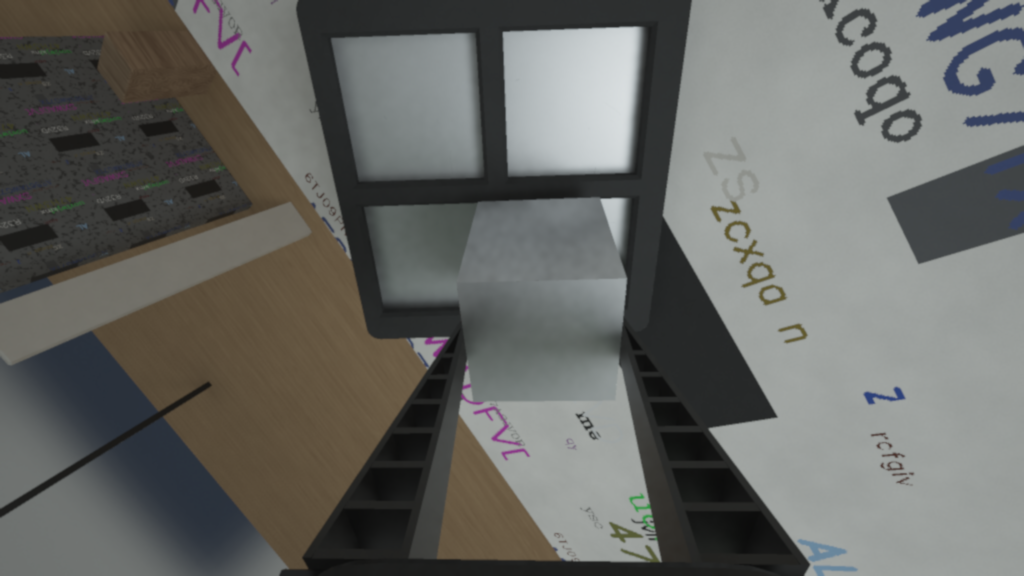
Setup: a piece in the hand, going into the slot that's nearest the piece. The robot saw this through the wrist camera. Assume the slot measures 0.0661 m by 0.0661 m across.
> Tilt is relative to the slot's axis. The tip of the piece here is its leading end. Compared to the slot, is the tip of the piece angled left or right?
Right.
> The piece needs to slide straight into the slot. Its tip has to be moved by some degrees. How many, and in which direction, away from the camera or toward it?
3 degrees, away from the camera.
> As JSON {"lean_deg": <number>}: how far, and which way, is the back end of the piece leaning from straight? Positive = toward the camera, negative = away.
{"lean_deg": -3}
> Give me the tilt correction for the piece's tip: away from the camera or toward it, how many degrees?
Away from the camera, 3°
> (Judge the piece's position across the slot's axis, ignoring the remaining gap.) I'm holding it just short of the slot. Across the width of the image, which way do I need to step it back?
To the right.
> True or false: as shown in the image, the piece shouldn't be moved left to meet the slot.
True
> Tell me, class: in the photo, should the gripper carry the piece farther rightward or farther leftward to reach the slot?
It should carry it farther rightward.
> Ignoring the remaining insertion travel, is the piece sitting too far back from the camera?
No.
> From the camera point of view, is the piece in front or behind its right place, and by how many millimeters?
In front, 13.5 mm
